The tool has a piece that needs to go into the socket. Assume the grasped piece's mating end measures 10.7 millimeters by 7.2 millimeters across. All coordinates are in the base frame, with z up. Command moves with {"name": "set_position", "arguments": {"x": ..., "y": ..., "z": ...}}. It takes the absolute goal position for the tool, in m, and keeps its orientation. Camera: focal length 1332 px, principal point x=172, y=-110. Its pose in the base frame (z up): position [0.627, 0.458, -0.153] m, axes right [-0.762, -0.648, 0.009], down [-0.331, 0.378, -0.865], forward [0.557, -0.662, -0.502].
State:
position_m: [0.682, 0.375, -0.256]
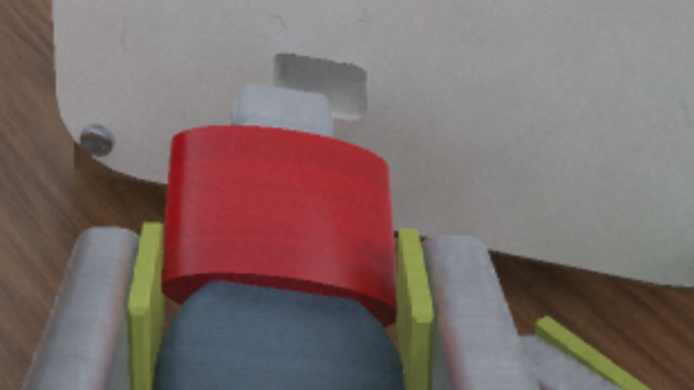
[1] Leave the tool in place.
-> {"name": "set_position", "arguments": {"x": 0.682, "y": 0.375, "z": -0.256}}
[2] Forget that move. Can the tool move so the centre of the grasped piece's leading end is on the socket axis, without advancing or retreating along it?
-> {"name": "set_position", "arguments": {"x": 0.679, "y": 0.374, "z": -0.257}}
